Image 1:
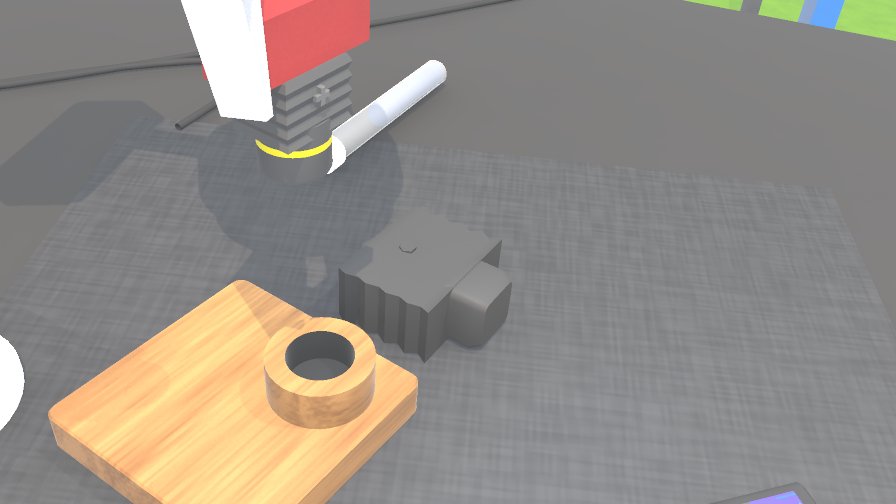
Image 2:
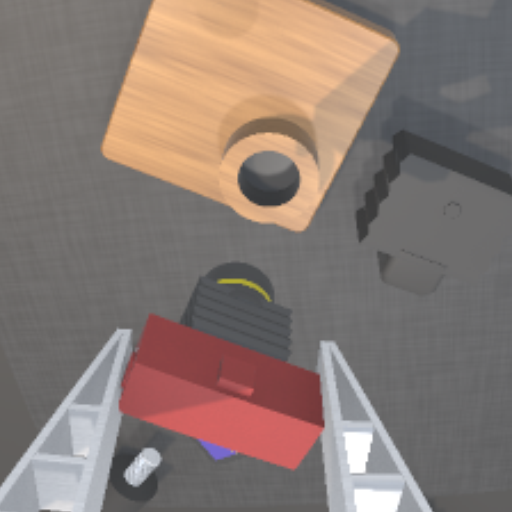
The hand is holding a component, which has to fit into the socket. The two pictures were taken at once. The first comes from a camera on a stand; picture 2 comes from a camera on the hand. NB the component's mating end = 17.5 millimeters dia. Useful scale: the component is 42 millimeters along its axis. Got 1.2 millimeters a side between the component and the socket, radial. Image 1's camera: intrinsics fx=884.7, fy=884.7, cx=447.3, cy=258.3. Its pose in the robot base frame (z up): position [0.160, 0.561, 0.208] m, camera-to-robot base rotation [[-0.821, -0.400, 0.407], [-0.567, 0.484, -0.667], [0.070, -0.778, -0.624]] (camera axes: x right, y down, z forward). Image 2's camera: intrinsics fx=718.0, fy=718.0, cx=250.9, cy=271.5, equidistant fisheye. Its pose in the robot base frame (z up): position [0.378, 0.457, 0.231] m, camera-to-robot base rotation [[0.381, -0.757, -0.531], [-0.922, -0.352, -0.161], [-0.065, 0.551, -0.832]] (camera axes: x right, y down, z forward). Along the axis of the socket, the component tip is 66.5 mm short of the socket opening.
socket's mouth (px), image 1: [320, 355]
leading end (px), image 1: [295, 164]
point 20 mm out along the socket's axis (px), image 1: [318, 302]
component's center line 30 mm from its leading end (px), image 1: [290, 46]
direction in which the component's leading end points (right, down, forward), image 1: [-0.07, 0.78, 0.62]
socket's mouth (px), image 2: [268, 179]
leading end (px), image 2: [237, 291]
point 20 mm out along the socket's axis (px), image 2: [265, 209]
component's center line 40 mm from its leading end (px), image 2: [220, 411]
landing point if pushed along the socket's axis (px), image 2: [254, 170]
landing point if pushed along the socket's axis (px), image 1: [304, 363]
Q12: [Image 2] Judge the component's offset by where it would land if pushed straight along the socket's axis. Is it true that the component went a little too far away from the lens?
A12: No
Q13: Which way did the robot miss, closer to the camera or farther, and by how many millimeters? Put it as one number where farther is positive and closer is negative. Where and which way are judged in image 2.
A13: -3 mm
